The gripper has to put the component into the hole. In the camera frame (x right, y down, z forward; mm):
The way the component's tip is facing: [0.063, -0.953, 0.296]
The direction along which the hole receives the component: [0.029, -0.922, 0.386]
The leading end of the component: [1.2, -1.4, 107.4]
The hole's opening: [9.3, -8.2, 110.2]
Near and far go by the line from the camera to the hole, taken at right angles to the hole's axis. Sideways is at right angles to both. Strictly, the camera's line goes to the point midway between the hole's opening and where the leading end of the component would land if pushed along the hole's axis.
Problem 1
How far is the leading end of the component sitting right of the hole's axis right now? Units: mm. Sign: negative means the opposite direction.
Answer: -8

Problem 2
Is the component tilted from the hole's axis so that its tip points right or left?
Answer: Right

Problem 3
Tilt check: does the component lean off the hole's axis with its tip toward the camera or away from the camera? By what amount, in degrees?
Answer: Toward, 5°
